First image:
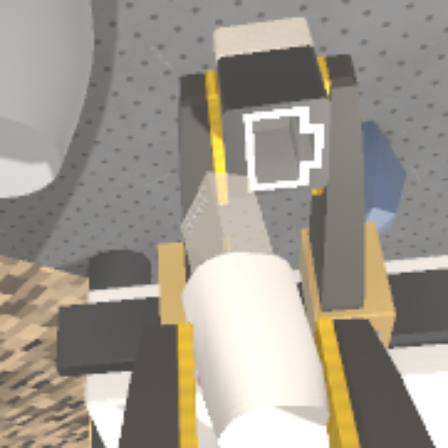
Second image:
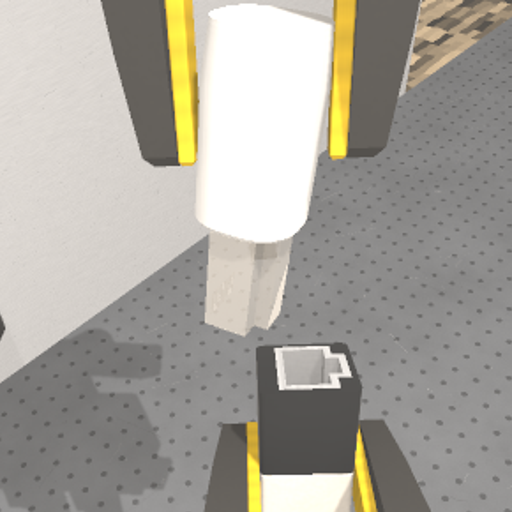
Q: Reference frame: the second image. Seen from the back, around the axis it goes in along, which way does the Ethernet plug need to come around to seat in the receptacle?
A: Counterclockwise
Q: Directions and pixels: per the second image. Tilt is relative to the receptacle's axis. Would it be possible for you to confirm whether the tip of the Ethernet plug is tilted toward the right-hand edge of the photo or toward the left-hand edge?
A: It is tilted toward the left-hand edge.
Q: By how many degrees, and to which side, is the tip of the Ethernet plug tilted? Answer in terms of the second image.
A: 8° to the left
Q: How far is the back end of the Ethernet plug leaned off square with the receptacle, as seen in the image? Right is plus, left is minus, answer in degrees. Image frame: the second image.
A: 8°
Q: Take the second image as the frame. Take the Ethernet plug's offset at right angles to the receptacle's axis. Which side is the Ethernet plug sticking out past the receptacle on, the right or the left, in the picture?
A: left
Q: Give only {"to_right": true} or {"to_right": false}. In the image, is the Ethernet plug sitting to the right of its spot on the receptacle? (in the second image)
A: {"to_right": false}
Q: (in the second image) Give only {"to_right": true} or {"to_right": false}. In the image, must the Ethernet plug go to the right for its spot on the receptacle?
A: {"to_right": true}
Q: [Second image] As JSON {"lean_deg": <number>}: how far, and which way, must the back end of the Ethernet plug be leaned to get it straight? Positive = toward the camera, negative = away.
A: {"lean_deg": -11}
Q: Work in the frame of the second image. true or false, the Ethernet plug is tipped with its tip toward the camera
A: false
